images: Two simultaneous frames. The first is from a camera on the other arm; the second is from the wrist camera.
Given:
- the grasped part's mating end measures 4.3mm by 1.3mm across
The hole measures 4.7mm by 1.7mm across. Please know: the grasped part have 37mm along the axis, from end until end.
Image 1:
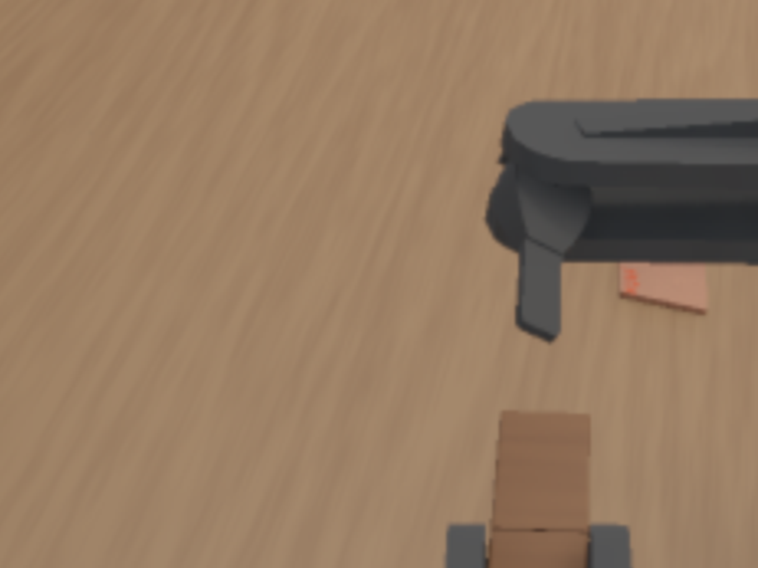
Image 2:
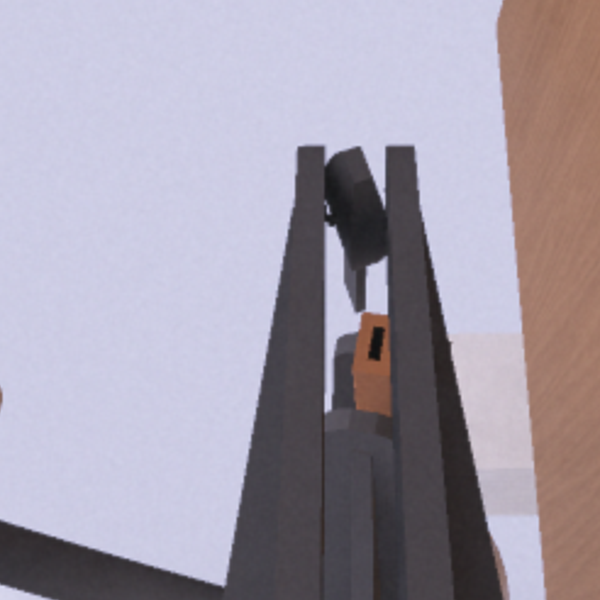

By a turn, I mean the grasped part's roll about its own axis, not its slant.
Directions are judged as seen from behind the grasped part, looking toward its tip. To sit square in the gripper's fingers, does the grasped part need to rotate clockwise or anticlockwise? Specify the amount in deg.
clockwise, 18 degrees

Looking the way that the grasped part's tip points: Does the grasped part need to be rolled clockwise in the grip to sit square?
yes

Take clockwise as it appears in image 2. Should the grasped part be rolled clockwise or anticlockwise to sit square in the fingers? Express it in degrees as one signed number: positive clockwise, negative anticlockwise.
18
